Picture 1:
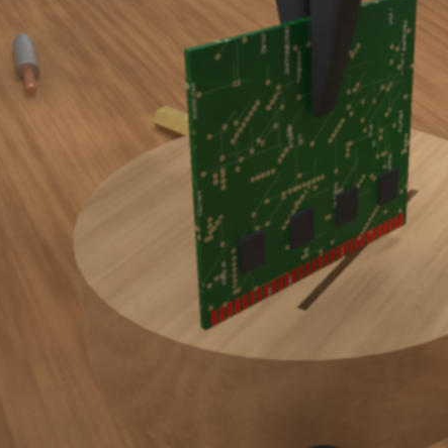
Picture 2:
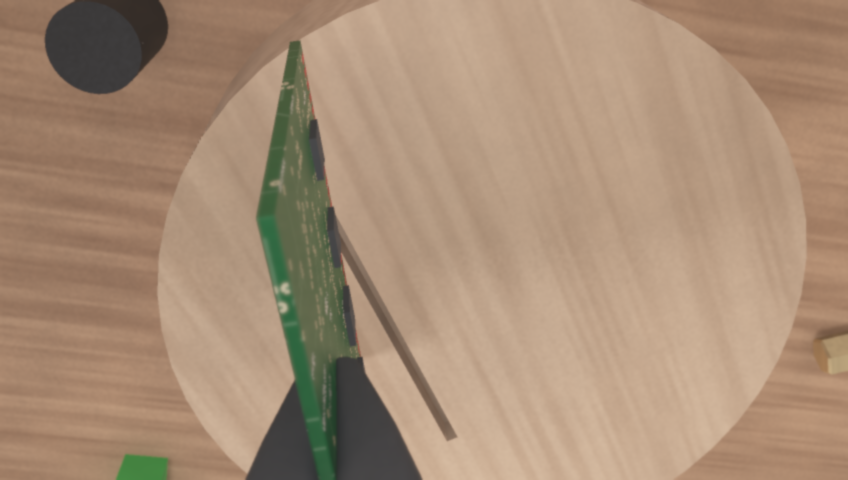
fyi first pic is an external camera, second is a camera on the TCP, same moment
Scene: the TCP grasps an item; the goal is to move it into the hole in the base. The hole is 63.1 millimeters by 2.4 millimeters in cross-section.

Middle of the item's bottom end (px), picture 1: (313, 271)
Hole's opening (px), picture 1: (364, 242)
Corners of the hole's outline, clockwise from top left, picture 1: (410, 189), (418, 191), (306, 310), (297, 307)
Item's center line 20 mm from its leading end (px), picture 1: (314, 195)
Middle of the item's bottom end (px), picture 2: (331, 225)
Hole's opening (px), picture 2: (386, 320)
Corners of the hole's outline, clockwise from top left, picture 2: (301, 182), (314, 176), (457, 436), (446, 440)
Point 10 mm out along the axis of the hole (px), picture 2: (388, 350)
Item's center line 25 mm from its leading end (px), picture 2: (331, 304)
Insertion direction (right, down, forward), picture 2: [-0.08, -0.44, 0.90]
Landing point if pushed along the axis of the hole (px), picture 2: (332, 211)
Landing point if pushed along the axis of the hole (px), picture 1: (313, 291)

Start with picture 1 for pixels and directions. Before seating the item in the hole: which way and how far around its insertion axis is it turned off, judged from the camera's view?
clockwise 17°

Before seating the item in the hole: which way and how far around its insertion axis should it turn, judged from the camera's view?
counterclockwise 17°

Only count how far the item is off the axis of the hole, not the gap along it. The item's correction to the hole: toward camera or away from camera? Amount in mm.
Away from camera, 20.9 mm.

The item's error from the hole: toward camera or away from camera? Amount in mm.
Toward camera, 20.9 mm.

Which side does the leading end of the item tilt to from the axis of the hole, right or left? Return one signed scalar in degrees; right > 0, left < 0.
0

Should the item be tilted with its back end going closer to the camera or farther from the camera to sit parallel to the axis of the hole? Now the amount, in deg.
2 degrees closer

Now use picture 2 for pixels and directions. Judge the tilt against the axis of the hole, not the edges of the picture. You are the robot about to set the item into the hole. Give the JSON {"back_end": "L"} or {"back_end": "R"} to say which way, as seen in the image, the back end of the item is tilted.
{"back_end": "R"}

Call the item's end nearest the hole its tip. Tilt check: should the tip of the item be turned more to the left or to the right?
right
